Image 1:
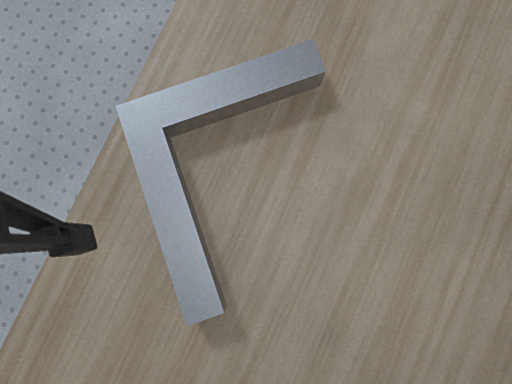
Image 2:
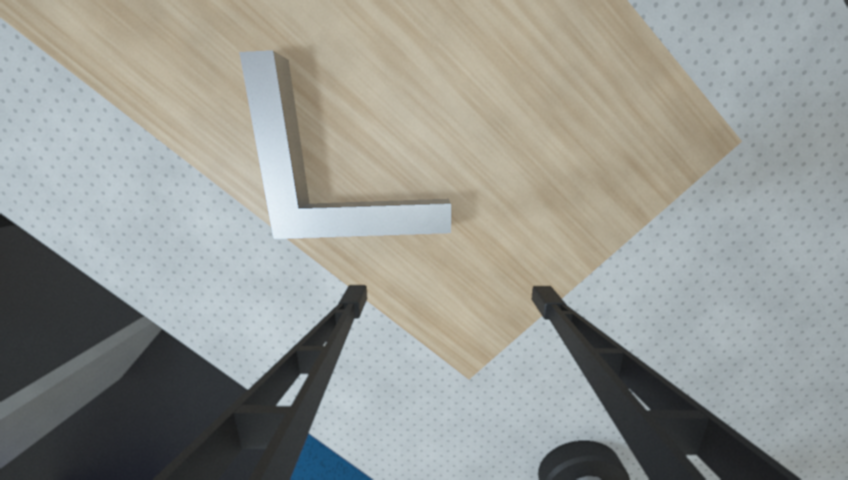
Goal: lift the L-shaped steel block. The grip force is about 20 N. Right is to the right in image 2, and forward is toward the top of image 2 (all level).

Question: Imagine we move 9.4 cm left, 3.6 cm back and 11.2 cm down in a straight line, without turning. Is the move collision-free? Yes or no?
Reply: No
